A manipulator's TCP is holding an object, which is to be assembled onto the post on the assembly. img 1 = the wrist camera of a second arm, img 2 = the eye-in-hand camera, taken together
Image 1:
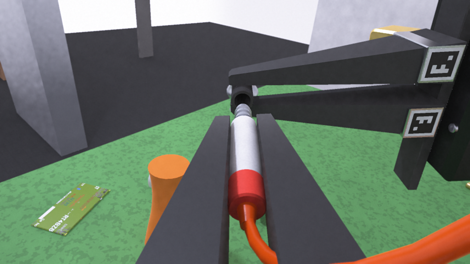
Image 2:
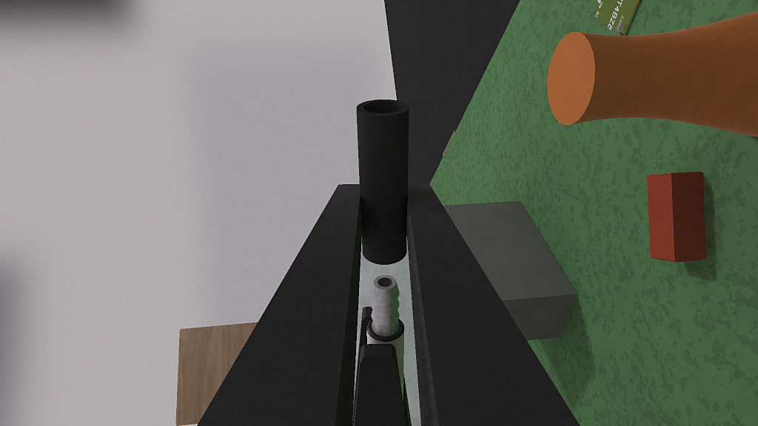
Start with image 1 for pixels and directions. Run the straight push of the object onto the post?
Yes. It's lined up and straight, so push it straight on.
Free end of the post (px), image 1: (242,109)
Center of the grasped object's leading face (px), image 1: (242,101)
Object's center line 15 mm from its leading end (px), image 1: (242,89)
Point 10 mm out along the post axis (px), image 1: (242,101)
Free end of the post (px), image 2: (384,282)
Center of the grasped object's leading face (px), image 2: (384,252)
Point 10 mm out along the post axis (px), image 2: (384,252)
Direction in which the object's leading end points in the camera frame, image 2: [0.02, 0.86, 0.51]
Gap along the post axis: 10 mm
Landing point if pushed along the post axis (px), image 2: (384,282)
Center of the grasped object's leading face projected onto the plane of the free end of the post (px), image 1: (242,109)
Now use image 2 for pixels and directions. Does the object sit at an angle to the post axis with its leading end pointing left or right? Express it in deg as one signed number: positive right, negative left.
0.0
